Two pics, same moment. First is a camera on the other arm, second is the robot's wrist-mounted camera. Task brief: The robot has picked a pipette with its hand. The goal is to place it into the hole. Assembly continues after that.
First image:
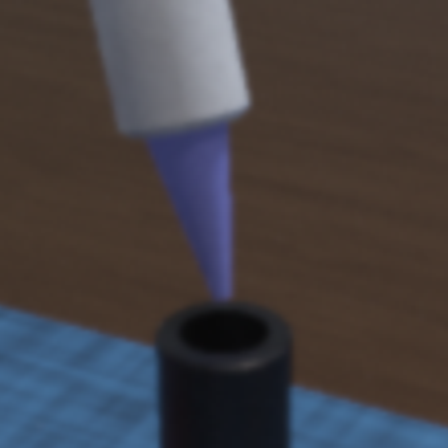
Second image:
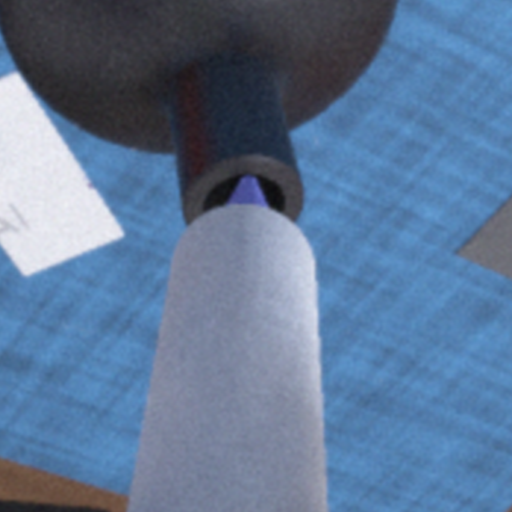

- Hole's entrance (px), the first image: (223, 331)
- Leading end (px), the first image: (222, 298)
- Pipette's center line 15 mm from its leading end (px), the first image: (192, 159)
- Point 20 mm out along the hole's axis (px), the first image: (221, 155)
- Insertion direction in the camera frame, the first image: [-0.01, 0.89, 0.46]
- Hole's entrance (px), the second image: (244, 205)
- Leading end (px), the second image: (248, 183)
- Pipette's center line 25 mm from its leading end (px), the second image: (241, 301)
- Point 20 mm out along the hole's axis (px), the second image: (272, 349)
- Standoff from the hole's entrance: 1 mm
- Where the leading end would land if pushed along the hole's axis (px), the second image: (246, 175)
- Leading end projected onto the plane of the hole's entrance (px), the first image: (222, 310)

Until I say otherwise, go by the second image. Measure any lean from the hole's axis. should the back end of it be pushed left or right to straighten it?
right

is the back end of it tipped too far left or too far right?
left

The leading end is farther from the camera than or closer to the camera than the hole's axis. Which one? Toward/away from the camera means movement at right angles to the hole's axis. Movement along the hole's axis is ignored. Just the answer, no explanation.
Closer

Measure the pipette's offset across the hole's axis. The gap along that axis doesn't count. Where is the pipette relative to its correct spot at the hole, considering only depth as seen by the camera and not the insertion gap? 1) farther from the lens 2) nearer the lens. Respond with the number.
2

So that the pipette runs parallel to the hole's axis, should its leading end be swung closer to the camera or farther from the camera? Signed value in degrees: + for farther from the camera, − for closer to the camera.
-20

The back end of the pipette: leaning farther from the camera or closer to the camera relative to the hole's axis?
Closer
